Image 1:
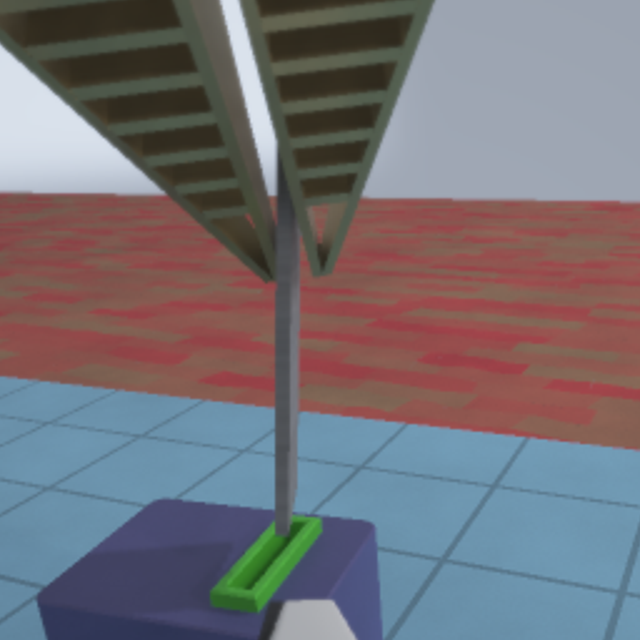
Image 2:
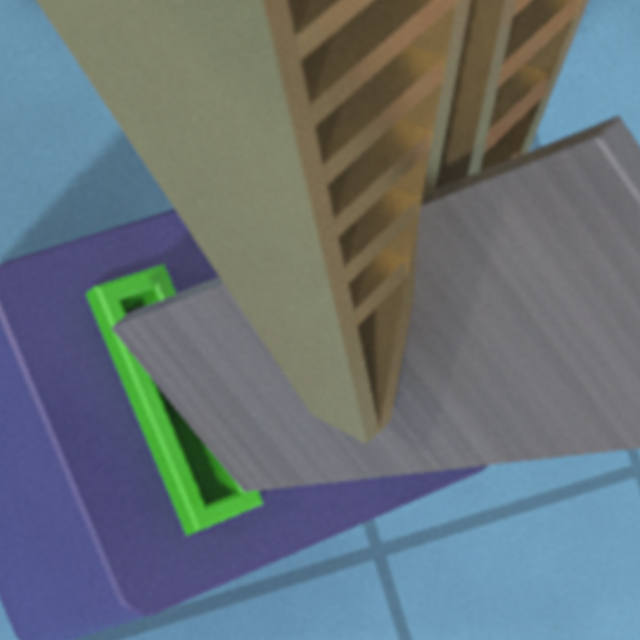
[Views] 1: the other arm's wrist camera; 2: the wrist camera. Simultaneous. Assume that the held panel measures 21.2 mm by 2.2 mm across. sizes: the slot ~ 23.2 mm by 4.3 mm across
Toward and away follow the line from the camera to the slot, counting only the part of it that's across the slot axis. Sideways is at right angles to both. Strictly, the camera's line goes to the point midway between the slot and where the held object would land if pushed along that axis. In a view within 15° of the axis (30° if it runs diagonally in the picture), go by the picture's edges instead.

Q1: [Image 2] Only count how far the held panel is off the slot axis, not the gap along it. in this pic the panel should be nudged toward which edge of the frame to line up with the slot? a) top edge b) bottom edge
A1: a
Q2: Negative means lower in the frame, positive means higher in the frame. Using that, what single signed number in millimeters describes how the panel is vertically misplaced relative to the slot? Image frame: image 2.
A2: -1.0 mm
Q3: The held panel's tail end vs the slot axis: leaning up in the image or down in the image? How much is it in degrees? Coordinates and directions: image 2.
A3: Down, 6 deg
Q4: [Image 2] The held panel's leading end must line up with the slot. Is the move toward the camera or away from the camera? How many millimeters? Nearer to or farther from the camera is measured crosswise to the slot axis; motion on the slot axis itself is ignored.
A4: Away, 3.8 mm
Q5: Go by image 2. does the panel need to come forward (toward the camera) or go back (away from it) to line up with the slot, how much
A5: back, 3.8 mm
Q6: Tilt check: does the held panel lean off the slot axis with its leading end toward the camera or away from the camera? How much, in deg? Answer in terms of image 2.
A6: Away, 5 deg
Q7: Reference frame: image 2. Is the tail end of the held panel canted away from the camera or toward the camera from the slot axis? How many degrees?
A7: Toward, 5 deg
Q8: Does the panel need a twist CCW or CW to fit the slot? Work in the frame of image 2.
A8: It needs a 20° twist CW.
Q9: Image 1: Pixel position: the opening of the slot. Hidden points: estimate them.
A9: [269, 550]
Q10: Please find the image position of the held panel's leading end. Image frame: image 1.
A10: [286, 510]
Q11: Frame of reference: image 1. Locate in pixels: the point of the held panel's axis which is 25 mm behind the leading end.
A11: [288, 368]
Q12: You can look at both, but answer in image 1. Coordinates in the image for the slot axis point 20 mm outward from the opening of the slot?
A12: [255, 446]
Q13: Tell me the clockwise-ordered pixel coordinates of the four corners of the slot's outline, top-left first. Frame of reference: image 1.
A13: [285, 518], [306, 521], [249, 588], [226, 585]
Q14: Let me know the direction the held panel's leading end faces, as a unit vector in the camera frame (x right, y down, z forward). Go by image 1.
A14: [-0.05, 0.95, 0.31]
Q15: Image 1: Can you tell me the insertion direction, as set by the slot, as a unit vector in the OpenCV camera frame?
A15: [0.05, 0.92, 0.40]
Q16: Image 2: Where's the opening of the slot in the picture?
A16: [181, 395]
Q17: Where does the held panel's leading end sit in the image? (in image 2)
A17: [185, 404]
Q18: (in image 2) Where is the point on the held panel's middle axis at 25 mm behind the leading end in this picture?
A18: [288, 379]
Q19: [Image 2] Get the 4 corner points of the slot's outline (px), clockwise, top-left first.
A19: [120, 298], [156, 286], [241, 491], [207, 505]
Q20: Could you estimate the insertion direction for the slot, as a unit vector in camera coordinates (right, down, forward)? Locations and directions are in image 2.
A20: [-0.45, 0.16, 0.88]
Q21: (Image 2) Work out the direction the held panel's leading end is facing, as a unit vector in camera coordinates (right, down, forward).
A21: [-0.44, 0.03, 0.90]
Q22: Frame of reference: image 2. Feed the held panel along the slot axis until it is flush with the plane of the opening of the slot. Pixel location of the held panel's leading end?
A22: [157, 420]
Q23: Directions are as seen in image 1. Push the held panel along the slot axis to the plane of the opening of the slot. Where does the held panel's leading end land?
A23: [291, 548]
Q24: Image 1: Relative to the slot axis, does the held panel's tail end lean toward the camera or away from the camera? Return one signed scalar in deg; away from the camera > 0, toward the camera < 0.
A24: 4
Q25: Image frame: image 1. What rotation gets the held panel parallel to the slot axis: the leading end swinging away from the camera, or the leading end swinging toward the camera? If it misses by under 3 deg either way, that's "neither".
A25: Away
